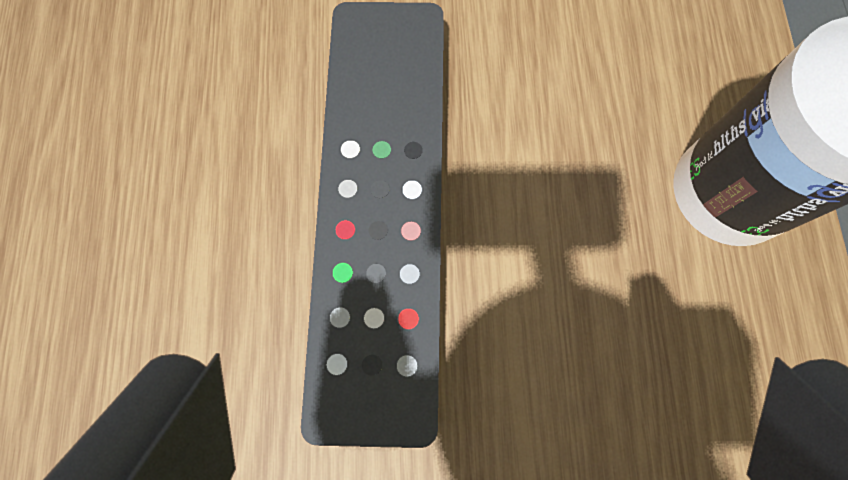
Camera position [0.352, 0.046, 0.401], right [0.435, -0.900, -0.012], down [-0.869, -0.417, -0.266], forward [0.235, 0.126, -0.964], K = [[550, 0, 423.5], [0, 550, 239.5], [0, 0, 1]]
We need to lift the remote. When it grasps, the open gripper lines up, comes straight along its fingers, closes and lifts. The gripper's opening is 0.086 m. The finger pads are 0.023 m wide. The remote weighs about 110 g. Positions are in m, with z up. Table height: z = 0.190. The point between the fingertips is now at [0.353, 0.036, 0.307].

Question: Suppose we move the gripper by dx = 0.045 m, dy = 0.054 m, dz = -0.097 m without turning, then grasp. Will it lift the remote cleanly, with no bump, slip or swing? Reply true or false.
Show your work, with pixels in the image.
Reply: Open fingertips: [259, 218] and [495, 219]
Their height above the table: 0.020 m
Way in: clear.
The fingers overlap it by 0.006 m from their tips.
Width at the pads: 0.045 m
Once gripped, the pads press on it head-on.
Weight: about 110 g
Center of mass: [381, 207]
The pads can hold that.
Answer: true
